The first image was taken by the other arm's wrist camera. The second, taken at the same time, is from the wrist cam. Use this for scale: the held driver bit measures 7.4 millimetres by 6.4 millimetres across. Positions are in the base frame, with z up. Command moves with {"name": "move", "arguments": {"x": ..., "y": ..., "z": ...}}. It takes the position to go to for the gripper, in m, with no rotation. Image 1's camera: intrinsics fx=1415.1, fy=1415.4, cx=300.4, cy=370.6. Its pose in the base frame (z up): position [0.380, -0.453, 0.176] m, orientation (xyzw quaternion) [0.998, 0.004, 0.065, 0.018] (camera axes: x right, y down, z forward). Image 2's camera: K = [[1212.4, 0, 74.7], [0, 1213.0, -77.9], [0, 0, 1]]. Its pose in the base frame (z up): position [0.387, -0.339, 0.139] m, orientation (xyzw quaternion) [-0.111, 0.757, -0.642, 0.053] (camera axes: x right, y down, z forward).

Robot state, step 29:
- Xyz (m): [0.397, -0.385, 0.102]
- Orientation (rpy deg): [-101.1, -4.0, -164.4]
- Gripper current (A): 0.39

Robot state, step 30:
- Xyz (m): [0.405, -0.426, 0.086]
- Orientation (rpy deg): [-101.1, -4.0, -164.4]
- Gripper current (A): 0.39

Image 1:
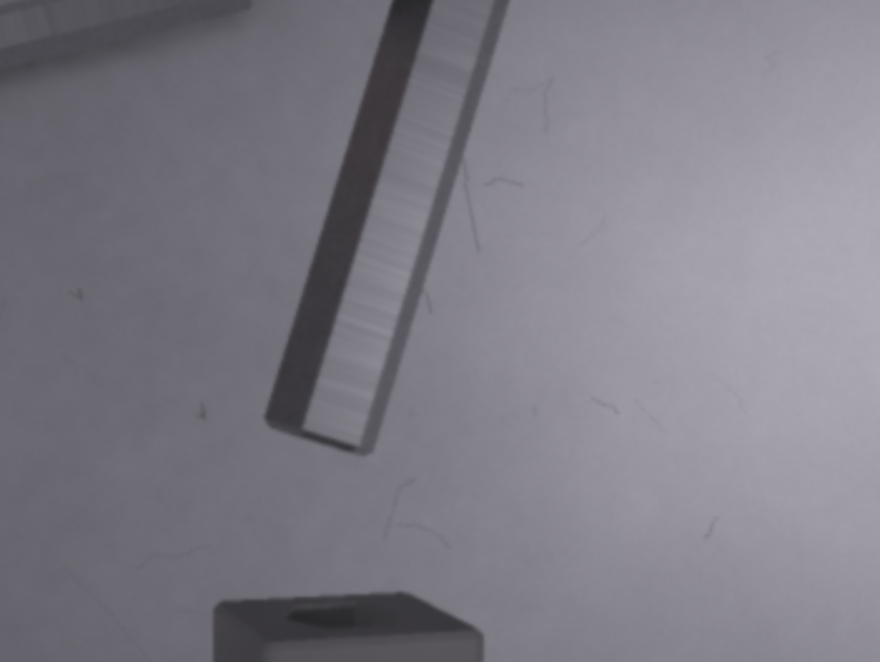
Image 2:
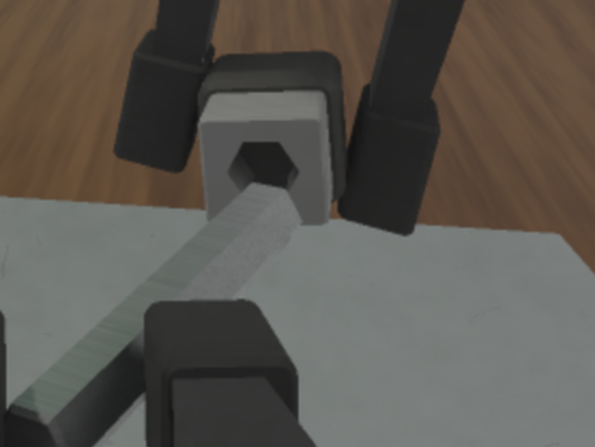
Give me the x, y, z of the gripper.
[0.405, -0.426, 0.086]

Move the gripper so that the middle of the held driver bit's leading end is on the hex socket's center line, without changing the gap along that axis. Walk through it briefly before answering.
Now at [0.405, -0.426, 0.086]
Move by [0.002, 0.000, 0.000]
x: 0.405 + 0.002 = 0.407
y: -0.426 + 0.000 = -0.426
z: 0.086 + 0.000 = 0.086
Final answer: {"name": "move", "arguments": {"x": 0.407, "y": -0.426, "z": 0.086}}

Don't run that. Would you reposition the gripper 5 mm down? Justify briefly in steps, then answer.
Now at [0.405, -0.426, 0.086]
Move by [0.000, 0.000, -0.005]
x: 0.405 + 0.000 = 0.405
y: -0.426 + 0.000 = -0.426
z: 0.086 - 0.005 = 0.081
Final answer: {"name": "move", "arguments": {"x": 0.405, "y": -0.426, "z": 0.081}}

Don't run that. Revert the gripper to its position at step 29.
{"name": "move", "arguments": {"x": 0.397, "y": -0.385, "z": 0.102}}
